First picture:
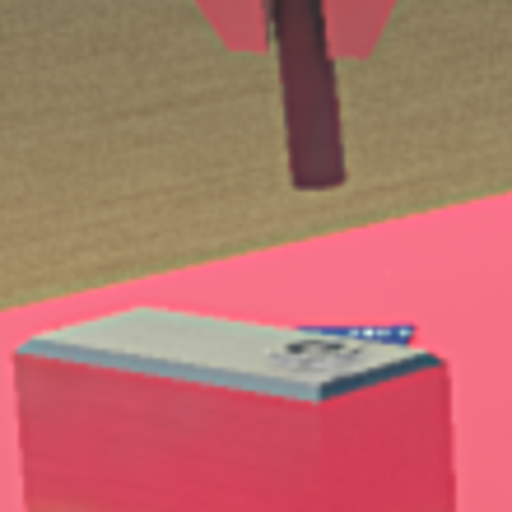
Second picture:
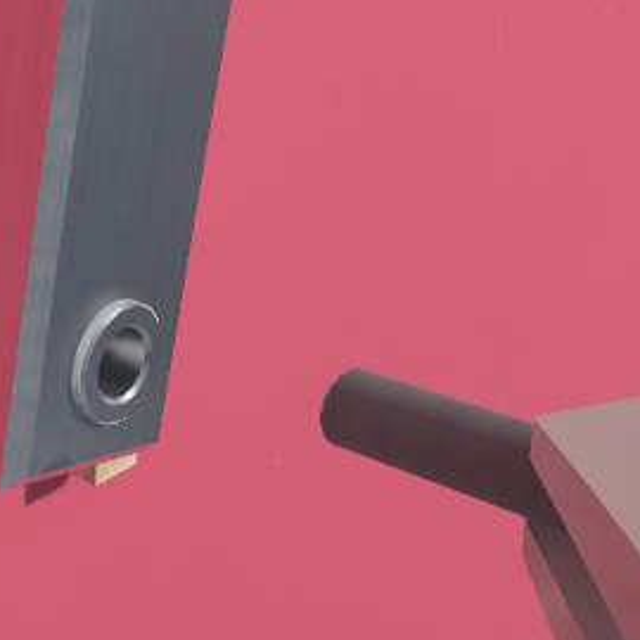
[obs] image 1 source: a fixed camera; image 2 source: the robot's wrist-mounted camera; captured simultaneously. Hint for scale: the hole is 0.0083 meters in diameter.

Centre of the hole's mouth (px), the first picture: (315, 346)
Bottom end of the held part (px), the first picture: (319, 185)
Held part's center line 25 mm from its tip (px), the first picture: (301, 11)
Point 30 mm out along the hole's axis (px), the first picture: (303, 137)
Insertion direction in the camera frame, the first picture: [0.04, 0.96, 0.28]
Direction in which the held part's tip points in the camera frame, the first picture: [0.08, 0.94, 0.32]
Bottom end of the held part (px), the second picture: (340, 404)
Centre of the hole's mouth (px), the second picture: (125, 364)
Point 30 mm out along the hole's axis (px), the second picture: (390, 458)
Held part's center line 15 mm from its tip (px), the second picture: (493, 457)
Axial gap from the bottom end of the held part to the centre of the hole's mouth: 22.2 mm
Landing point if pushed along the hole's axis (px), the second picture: (153, 342)
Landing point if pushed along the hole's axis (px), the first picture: (328, 338)
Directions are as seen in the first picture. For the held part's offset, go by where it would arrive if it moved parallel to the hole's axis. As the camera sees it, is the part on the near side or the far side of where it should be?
the far side
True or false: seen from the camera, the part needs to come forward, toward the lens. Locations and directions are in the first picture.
True
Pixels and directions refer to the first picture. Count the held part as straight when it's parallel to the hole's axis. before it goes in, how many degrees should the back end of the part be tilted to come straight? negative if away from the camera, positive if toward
-3°
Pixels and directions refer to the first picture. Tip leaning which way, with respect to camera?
Away from the camera.
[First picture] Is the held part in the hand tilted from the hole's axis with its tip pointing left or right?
Right
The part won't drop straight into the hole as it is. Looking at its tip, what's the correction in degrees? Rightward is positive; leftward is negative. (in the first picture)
-2°
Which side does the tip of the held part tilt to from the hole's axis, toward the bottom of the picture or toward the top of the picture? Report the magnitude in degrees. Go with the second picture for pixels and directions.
Up, 1 degree
